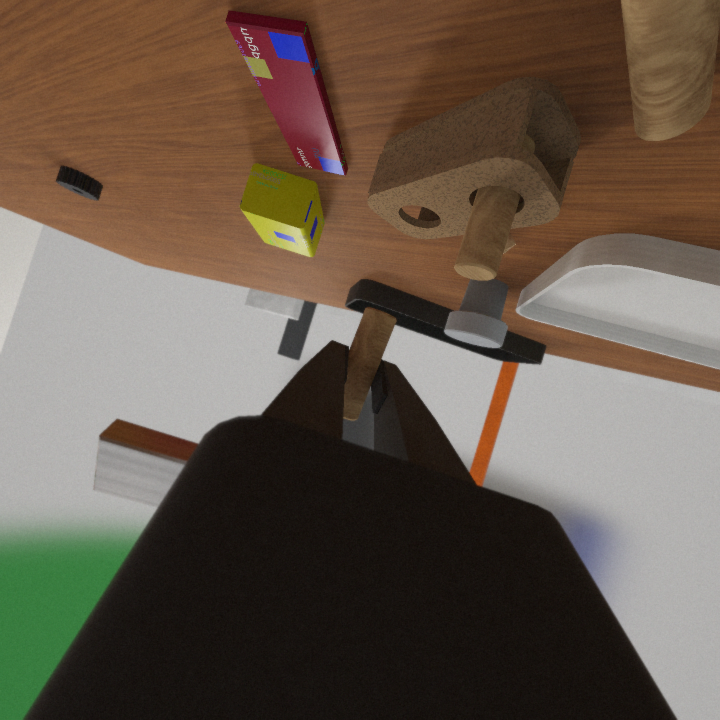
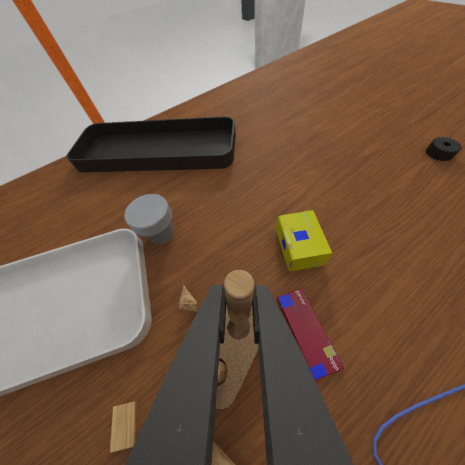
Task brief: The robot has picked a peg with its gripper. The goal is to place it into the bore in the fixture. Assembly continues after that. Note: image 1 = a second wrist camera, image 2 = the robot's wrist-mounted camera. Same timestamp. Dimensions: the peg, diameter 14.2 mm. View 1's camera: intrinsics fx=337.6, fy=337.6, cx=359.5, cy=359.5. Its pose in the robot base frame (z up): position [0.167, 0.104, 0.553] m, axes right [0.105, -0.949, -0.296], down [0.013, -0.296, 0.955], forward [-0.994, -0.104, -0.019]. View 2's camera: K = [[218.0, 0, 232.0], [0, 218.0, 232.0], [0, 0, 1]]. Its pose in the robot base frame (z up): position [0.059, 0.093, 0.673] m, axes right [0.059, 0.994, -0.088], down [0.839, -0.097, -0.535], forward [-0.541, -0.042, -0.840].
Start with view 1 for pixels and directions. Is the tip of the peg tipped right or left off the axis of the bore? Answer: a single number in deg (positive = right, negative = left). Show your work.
Tip at [381, 312]
30 mm back along its center line: [355, 379]
If it were straight, that would be at [360, 381]
The difference has a component of 5.4 px left
At about 2.38 px/mm, that's 5.4 / 2.38 = 2.3 mm
Its rear end leans asin(2.3 / 30) = 4° that way, so its tip points right
=> +4
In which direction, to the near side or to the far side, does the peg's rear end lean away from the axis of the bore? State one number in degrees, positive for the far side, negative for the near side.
+3
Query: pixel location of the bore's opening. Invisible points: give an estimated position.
[419, 217]
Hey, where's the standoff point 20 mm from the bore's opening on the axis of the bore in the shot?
[405, 262]
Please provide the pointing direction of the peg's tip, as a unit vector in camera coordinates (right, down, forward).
[0.37, -0.93, -0.04]
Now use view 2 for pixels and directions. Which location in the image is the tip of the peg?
[239, 312]
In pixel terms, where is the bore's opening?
[238, 326]
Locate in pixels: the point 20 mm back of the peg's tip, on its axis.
[239, 302]
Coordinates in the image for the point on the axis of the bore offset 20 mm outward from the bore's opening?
[236, 322]
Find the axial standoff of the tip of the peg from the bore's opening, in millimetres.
43.0
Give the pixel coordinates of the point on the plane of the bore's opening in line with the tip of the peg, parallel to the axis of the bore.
[242, 325]
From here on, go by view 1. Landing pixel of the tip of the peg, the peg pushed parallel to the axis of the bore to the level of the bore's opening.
[411, 215]
